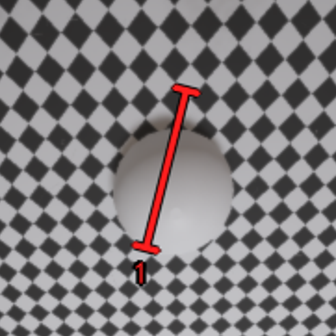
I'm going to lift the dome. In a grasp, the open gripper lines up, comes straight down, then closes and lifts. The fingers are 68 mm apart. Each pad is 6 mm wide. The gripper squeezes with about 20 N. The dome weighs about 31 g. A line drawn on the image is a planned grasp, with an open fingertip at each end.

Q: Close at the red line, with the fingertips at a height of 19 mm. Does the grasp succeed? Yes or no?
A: No
